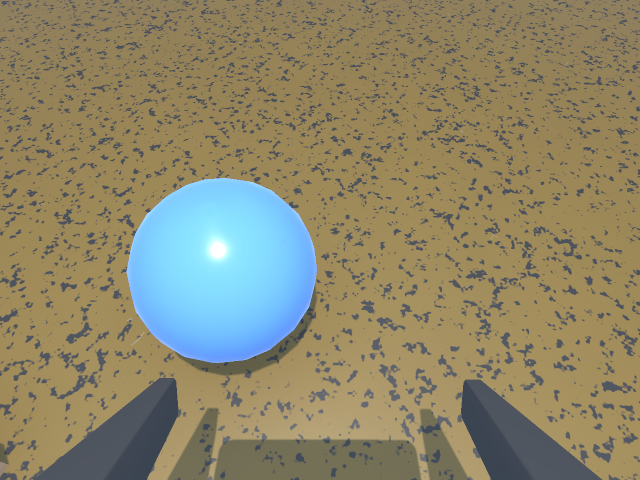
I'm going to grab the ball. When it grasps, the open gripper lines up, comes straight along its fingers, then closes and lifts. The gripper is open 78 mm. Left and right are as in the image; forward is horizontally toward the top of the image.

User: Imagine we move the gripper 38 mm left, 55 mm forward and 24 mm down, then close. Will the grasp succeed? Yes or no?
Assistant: Yes

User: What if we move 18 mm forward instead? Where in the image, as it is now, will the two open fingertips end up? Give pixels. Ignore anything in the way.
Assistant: (189, 335) and (450, 336)

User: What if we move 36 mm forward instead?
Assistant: (199, 282) and (438, 283)

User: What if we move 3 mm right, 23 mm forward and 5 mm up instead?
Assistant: (197, 311) and (459, 312)

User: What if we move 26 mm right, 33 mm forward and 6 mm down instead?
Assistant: (281, 301) and (516, 302)

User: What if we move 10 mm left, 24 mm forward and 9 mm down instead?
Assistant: (167, 328) and (408, 329)

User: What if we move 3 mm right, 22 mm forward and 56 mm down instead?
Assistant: (232, 383) and (422, 384)
